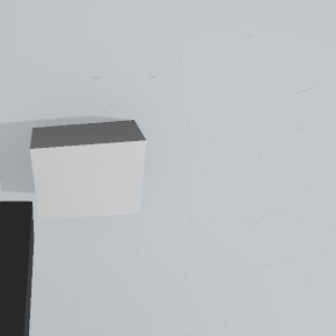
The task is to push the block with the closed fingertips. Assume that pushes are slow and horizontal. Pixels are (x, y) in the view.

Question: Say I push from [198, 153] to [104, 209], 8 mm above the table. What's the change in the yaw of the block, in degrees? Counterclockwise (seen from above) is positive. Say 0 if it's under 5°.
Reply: -38
